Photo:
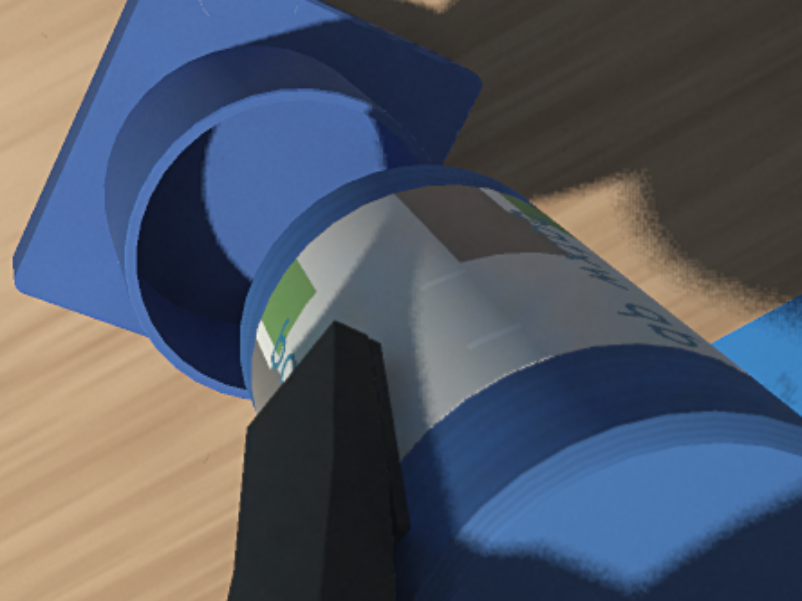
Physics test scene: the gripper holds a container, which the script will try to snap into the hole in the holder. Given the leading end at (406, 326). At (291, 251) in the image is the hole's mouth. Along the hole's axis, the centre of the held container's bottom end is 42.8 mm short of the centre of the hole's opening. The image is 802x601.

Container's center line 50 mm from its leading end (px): (537, 501)
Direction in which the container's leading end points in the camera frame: [-0.16, -0.28, 0.95]
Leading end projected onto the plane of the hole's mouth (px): (331, 230)
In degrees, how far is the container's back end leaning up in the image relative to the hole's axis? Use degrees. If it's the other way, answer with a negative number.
0.9
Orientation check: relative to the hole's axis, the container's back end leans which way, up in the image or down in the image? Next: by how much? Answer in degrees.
Up, 0.9°
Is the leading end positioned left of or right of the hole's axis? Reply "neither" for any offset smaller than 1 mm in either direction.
Right
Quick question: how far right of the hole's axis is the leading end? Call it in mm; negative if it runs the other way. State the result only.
8
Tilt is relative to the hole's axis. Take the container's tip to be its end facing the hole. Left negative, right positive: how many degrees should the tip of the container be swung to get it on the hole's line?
-1.7°
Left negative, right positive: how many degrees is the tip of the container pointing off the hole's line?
1.7°
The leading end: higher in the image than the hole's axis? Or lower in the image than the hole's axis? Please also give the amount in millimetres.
Higher, 4 mm
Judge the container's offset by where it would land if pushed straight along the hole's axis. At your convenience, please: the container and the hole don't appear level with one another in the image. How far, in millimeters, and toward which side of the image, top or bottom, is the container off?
Toward the top, 4 mm
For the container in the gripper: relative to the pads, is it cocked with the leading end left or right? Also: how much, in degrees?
0.0°
